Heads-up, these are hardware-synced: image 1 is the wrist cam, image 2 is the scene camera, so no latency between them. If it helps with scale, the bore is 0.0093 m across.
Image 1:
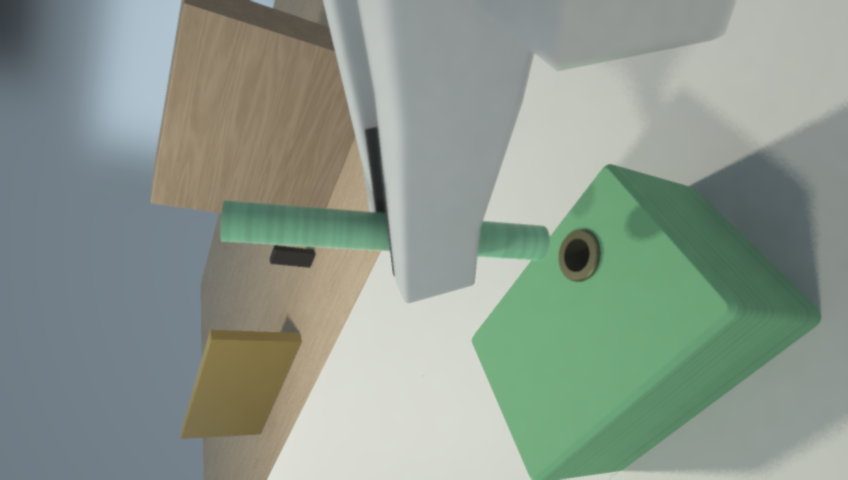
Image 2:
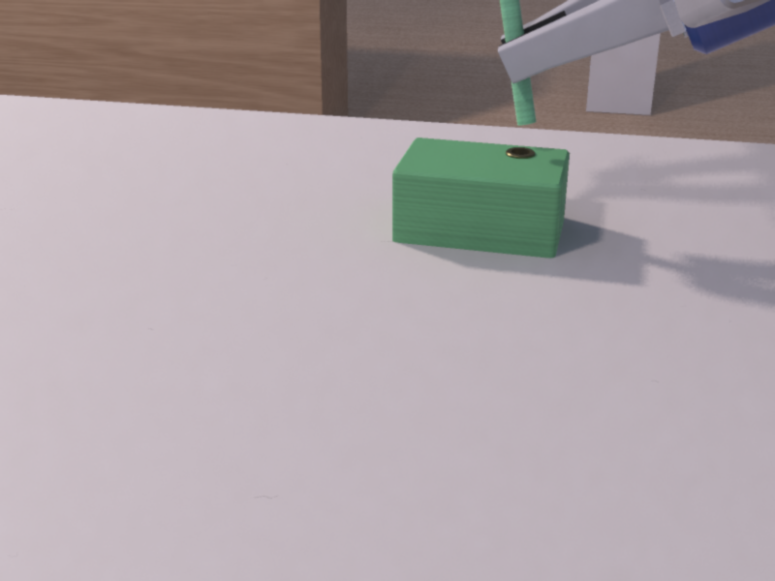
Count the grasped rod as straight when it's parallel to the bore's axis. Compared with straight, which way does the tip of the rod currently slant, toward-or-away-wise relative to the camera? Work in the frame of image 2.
Toward the camera

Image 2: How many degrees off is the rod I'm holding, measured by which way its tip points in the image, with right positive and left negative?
12°

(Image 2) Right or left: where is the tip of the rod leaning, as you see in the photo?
right

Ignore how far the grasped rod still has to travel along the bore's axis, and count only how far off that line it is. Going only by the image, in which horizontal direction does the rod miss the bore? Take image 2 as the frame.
Rightward
